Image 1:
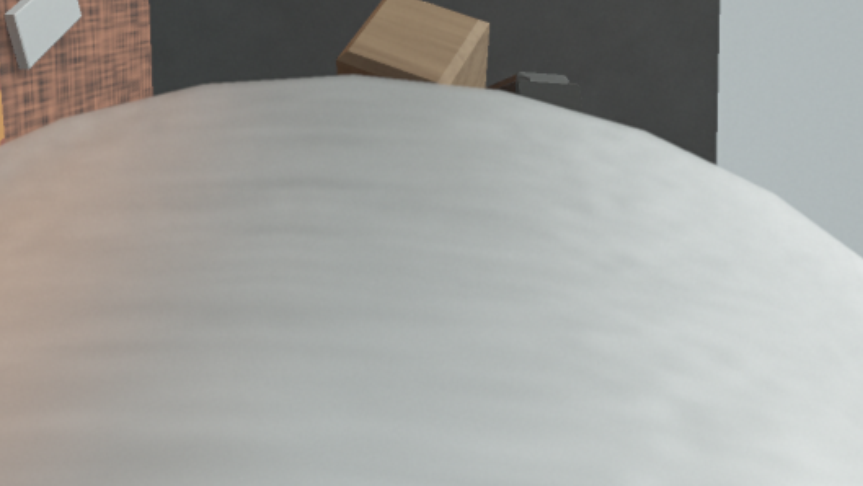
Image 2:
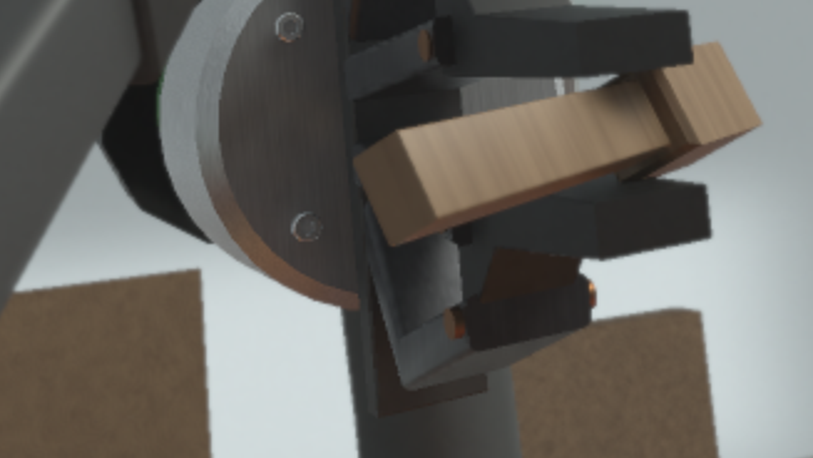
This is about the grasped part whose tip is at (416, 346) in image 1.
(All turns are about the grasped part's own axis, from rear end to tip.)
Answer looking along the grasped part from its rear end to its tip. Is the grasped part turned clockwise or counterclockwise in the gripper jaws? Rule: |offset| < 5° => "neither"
clockwise
